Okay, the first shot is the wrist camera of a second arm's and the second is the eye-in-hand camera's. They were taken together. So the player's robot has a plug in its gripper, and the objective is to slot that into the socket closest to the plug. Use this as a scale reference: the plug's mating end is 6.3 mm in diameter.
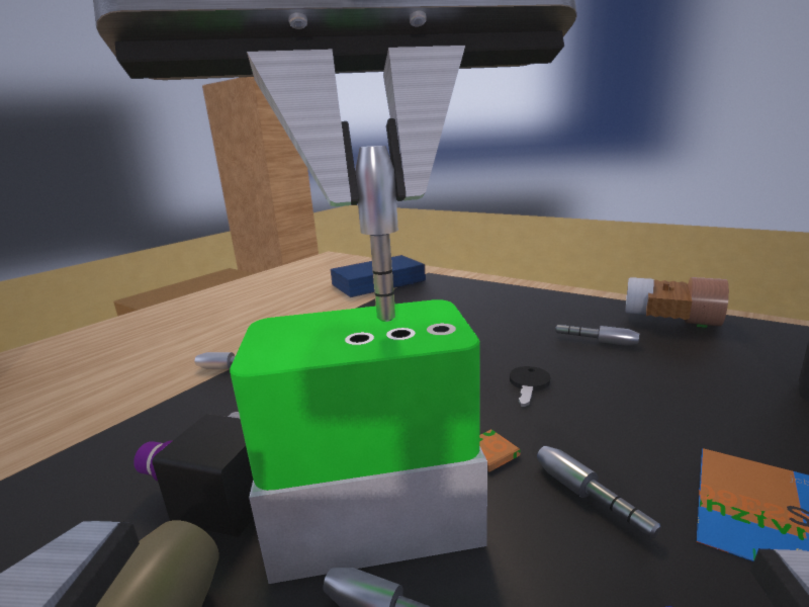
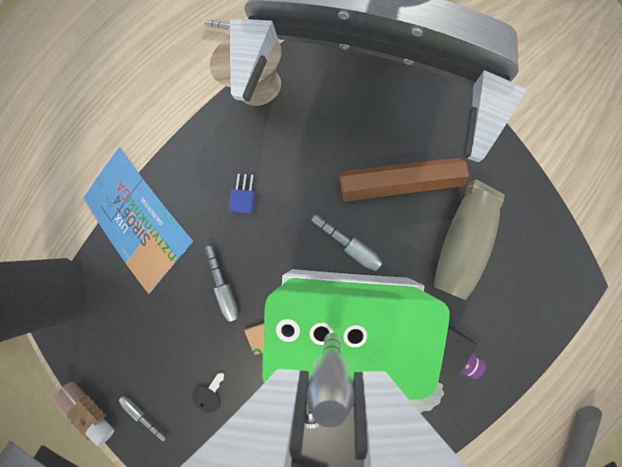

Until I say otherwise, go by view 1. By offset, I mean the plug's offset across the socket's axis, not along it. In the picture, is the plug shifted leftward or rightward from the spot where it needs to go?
It's shifted leftward.

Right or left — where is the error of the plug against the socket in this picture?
Left

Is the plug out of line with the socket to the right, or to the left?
left
